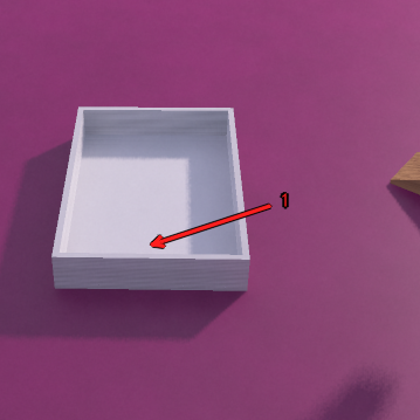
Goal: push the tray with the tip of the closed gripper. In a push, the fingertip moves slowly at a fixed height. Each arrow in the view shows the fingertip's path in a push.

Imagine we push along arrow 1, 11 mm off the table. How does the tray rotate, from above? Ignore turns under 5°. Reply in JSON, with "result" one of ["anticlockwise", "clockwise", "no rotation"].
{"result": "clockwise"}

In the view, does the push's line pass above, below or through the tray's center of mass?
Below it

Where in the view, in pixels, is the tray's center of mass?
[153, 194]

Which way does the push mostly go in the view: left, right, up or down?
left

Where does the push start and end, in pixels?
From [269, 206] to [152, 244]
